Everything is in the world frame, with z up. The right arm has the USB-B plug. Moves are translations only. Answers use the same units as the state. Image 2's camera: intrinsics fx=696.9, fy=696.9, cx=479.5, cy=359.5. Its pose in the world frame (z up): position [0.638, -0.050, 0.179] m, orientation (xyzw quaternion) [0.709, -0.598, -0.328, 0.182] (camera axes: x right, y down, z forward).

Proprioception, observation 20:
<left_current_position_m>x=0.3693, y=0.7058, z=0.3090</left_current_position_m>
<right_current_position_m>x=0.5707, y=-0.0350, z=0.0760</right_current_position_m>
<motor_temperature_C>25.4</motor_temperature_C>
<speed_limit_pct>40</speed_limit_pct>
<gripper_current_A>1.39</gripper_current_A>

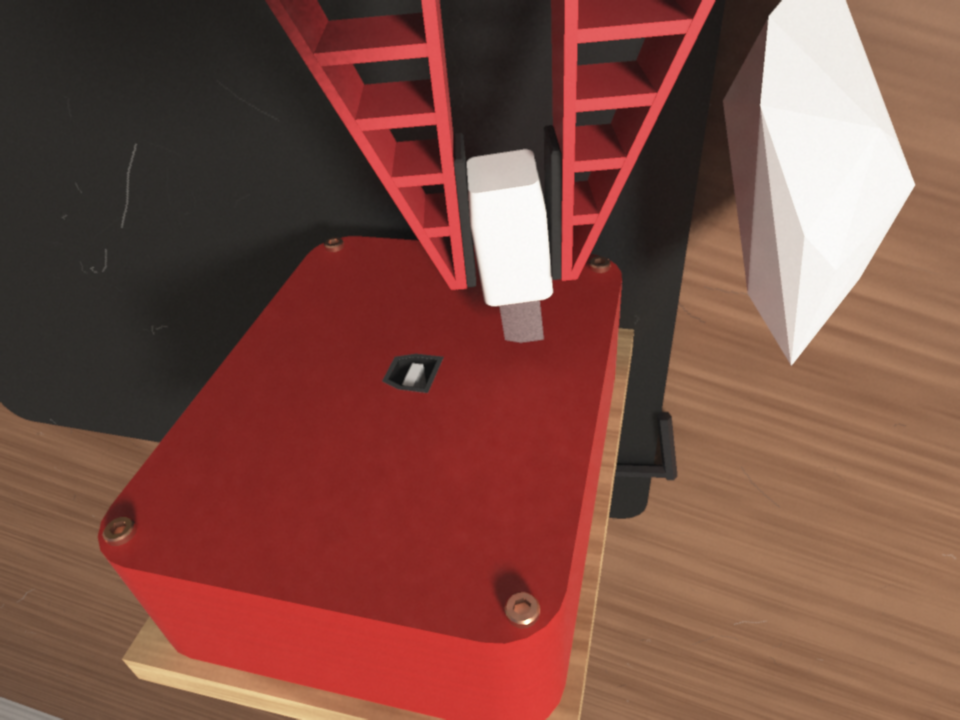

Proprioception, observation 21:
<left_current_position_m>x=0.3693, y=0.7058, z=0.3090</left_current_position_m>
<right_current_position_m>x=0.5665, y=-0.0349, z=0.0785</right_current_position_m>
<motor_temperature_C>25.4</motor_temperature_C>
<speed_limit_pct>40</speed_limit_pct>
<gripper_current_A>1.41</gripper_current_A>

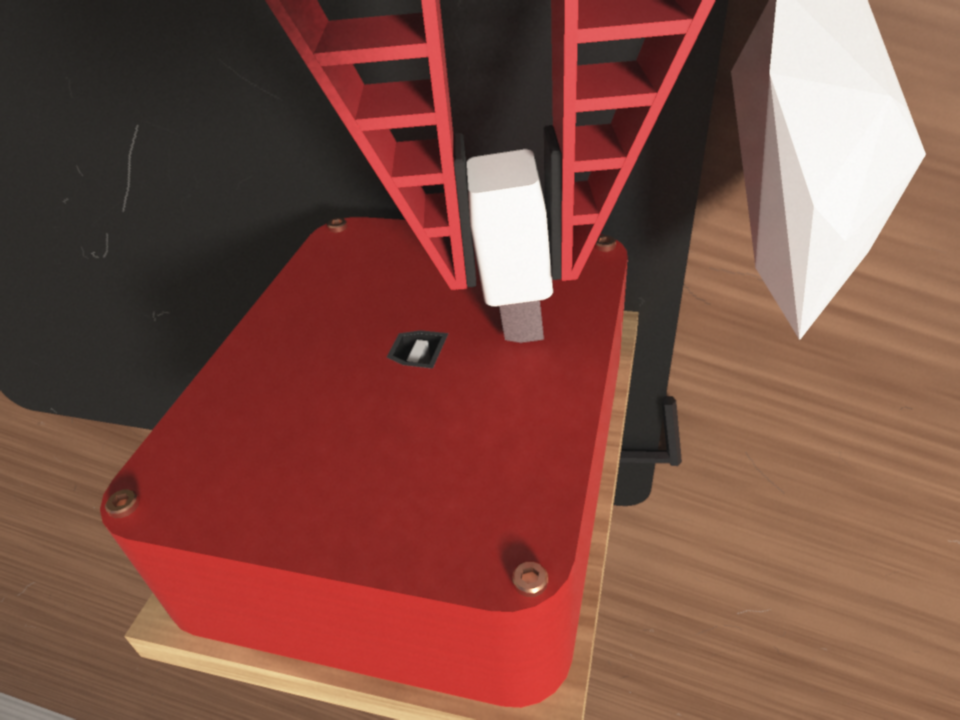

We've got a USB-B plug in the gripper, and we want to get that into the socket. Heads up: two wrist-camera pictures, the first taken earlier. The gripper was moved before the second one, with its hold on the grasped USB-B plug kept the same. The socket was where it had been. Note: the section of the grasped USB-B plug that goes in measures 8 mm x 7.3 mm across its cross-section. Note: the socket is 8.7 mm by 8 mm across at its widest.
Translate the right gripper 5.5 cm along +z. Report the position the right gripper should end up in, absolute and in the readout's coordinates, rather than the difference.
x=0.5665, y=-0.0349, z=0.1335
